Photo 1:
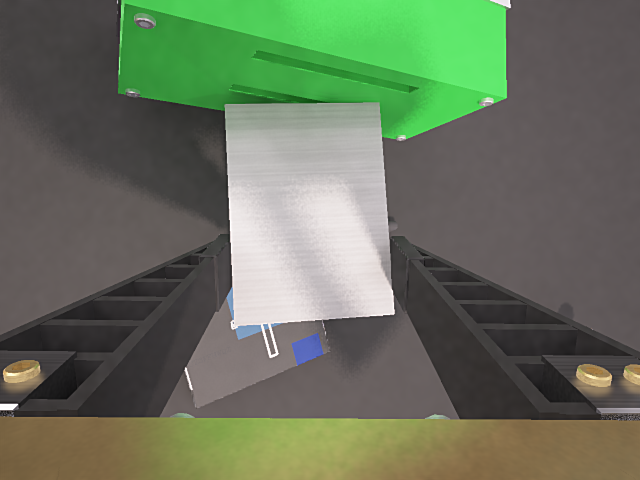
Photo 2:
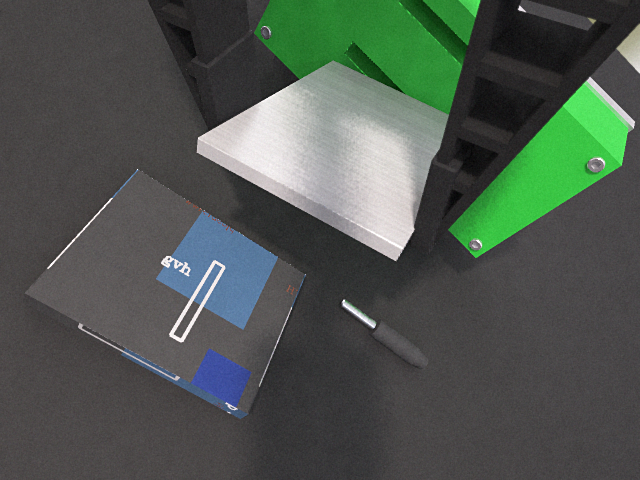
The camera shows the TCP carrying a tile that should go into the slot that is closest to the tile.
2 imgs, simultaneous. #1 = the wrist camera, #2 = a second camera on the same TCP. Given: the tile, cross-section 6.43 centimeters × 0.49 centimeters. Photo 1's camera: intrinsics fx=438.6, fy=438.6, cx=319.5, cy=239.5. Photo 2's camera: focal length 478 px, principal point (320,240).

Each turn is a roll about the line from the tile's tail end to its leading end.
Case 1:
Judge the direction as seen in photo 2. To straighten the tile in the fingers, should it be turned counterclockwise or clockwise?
Counterclockwise
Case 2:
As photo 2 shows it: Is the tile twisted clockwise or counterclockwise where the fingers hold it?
Clockwise
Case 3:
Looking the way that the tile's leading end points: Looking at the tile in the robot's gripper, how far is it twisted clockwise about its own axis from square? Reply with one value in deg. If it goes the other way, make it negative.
+6
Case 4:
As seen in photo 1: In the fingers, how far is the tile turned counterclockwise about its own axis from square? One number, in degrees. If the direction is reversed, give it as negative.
-6
